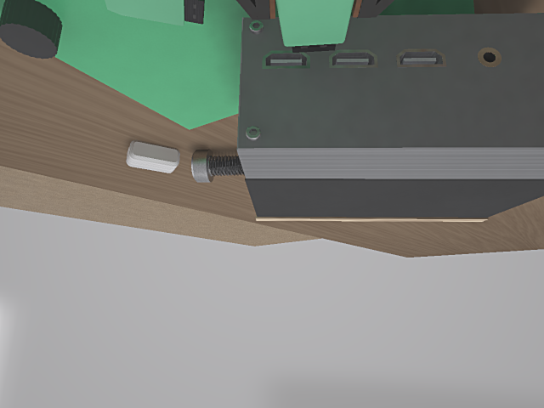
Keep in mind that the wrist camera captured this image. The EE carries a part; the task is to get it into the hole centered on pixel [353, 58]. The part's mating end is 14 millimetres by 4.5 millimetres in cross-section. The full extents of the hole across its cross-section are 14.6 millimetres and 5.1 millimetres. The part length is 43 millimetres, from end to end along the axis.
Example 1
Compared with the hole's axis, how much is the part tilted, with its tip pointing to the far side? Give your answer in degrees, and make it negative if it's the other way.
18
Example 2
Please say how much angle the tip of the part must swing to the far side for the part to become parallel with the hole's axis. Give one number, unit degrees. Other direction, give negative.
-18
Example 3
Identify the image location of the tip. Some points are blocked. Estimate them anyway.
[313, 45]
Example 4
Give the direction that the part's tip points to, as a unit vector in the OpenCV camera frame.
[0.11, -0.04, 0.99]
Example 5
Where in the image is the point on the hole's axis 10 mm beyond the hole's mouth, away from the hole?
[359, 38]
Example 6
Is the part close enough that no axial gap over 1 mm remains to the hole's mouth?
No
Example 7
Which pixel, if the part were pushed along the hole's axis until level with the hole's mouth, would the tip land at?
[311, 58]
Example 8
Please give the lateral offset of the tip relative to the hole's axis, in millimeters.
14.5 mm
